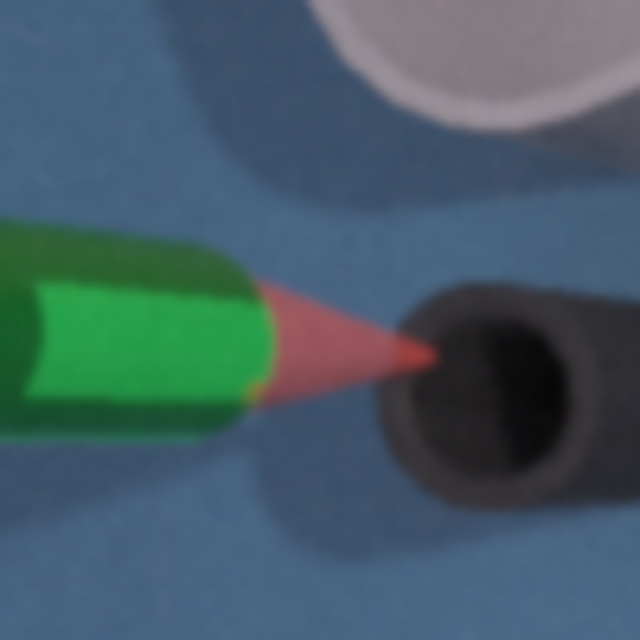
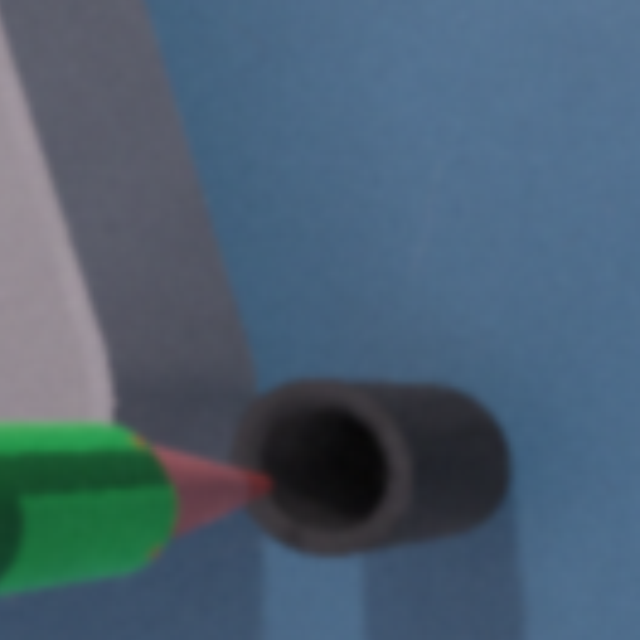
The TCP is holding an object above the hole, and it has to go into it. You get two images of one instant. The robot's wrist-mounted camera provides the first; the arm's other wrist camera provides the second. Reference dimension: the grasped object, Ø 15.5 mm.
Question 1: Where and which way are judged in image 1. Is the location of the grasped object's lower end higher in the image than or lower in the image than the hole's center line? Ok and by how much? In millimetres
3.5 mm higher
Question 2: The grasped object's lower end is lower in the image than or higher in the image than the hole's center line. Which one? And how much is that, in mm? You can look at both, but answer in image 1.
3.5 mm higher
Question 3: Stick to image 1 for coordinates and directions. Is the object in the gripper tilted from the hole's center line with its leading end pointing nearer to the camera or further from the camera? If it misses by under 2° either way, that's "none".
none
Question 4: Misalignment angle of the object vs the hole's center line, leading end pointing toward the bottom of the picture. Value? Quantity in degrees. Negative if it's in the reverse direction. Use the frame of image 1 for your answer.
0
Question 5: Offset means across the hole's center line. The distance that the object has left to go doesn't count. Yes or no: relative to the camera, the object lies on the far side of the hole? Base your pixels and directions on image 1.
Yes
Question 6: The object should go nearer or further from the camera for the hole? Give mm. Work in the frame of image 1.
Nearer, 2.6 mm.
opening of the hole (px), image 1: [484, 397]
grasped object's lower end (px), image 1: [425, 357]
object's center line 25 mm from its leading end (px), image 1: [255, 346]
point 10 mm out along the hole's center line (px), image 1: [426, 395]
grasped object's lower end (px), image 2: [266, 484]
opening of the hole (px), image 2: [320, 469]
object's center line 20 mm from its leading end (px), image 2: [175, 492]
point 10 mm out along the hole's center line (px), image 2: [281, 471]
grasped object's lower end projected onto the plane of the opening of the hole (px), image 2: [289, 483]
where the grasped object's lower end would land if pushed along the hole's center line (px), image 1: [459, 359]
